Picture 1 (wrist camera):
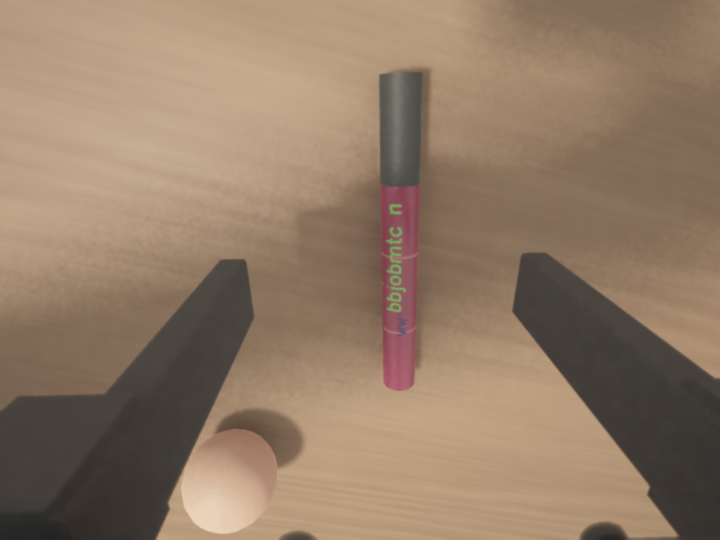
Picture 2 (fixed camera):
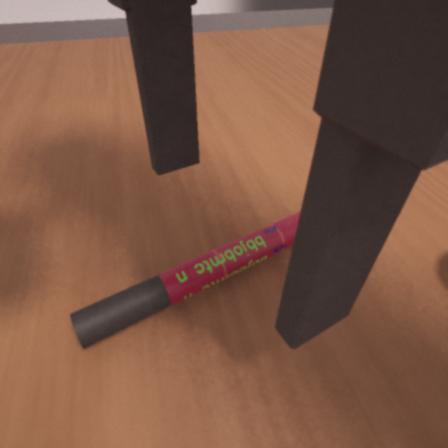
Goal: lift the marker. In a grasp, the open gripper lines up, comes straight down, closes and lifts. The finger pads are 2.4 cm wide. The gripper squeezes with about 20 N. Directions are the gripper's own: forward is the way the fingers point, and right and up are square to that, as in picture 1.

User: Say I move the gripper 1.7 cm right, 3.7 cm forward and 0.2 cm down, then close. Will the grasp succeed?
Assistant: Yes.

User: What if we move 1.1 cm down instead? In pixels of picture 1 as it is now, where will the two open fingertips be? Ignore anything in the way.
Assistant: (254, 317) and (511, 311)

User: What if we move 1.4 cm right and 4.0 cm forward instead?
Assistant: (302, 250) and (511, 246)

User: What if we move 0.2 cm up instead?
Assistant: (249, 285) and (517, 279)
